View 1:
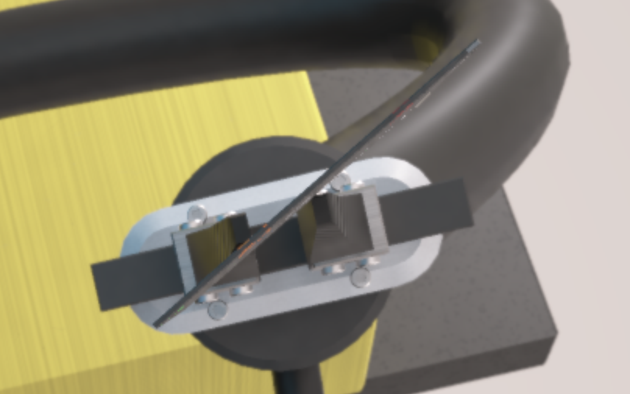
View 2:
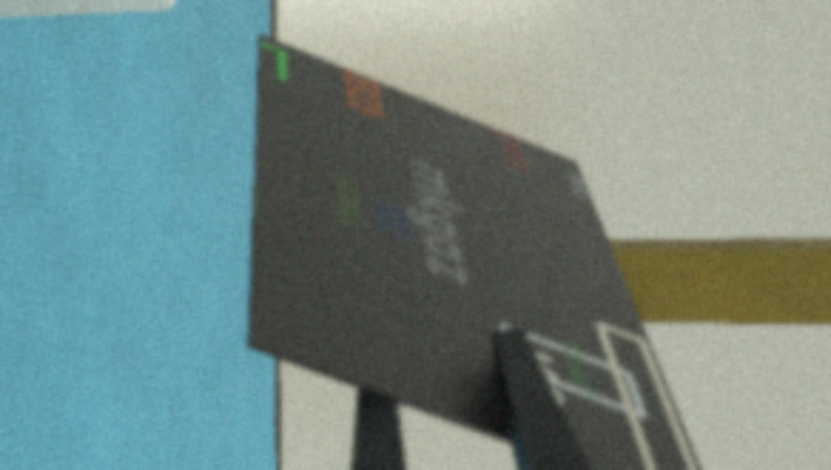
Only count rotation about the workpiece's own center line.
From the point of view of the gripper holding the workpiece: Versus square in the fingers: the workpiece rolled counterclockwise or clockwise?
clockwise
